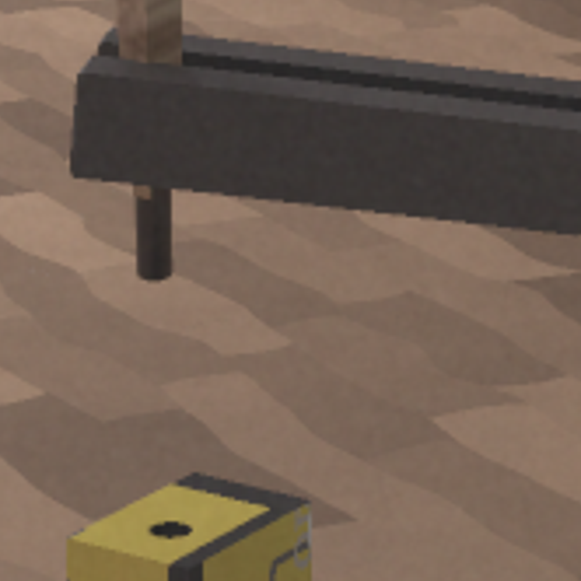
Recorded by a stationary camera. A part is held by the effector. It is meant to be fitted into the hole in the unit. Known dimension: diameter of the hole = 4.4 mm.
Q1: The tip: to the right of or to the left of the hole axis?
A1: Left
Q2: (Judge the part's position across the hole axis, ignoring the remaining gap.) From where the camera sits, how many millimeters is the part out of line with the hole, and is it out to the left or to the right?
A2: 1.7 mm, to the left
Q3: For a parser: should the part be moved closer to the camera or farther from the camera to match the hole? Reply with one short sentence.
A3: It should be moved closer to the camera.
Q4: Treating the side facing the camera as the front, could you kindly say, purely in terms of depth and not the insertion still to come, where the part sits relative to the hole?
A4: Behind it
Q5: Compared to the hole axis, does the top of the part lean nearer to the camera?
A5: Yes
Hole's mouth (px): (170, 530)
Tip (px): (154, 274)
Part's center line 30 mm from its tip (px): (149, 14)
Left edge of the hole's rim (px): (149, 530)
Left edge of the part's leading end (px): (136, 274)
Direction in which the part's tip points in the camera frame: [-0.05, 0.92, 0.40]
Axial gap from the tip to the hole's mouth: 22.3 mm
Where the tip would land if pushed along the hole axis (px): (154, 467)
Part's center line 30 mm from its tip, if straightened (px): (155, 2)
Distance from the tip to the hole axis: 18.6 mm
